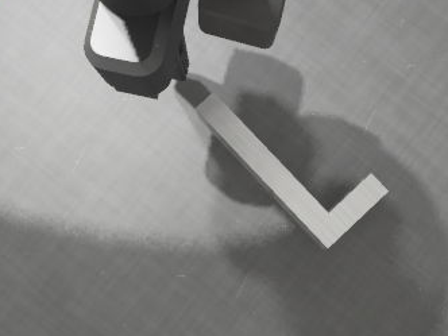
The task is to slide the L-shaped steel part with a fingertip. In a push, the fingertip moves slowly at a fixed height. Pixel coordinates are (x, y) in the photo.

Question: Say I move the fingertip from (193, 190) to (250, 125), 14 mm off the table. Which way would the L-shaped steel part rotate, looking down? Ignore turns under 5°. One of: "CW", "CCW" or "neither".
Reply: CW
